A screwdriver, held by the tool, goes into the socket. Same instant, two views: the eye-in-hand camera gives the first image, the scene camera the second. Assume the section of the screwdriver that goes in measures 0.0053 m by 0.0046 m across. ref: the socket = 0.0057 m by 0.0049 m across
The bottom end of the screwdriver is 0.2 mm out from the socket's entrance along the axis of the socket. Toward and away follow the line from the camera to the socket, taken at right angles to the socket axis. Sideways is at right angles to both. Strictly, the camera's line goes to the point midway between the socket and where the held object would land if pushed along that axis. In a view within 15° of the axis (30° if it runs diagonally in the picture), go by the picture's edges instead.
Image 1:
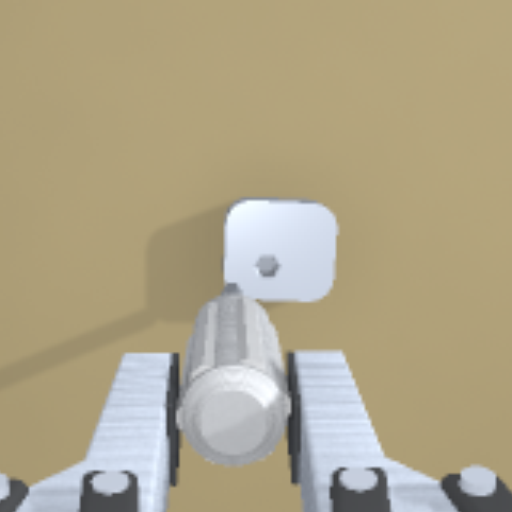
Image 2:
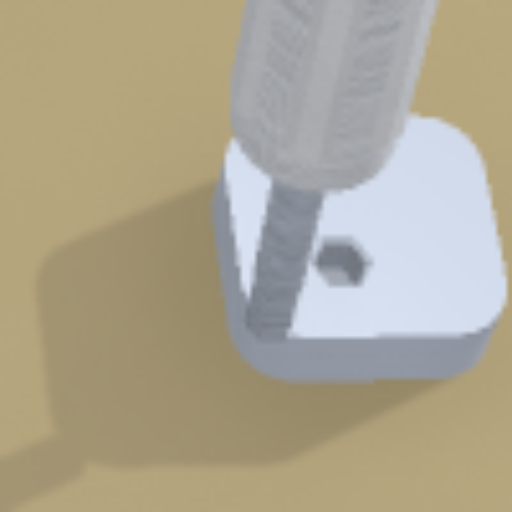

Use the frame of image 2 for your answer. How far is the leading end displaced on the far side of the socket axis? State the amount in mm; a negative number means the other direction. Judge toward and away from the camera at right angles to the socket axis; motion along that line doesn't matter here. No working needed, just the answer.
-10.0
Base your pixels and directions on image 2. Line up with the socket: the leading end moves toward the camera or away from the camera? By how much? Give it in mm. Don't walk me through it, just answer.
Away, 10.0 mm
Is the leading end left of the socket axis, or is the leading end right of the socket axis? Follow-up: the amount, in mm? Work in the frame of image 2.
Left, 5.1 mm
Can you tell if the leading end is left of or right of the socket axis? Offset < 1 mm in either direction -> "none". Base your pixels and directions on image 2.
Left
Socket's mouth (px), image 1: (267, 267)
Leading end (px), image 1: (231, 292)
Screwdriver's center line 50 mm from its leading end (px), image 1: (232, 338)
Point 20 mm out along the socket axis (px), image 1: (274, 281)
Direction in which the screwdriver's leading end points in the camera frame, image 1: [0.01, -0.40, 0.92]
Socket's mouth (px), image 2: (340, 261)
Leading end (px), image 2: (268, 321)
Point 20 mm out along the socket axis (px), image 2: (372, 169)
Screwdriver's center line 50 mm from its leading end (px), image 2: (322, 81)
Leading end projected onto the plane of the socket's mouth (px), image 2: (268, 322)
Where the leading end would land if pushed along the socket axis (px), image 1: (231, 292)
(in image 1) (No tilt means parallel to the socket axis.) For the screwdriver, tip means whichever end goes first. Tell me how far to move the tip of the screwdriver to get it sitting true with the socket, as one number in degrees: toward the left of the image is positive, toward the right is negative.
2°
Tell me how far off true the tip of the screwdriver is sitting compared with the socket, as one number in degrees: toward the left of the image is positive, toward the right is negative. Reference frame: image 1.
-2°
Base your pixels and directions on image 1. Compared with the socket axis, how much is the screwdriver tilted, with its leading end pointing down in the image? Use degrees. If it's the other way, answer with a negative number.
0
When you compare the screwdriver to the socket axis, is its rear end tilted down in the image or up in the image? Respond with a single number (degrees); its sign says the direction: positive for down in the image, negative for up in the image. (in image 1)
0
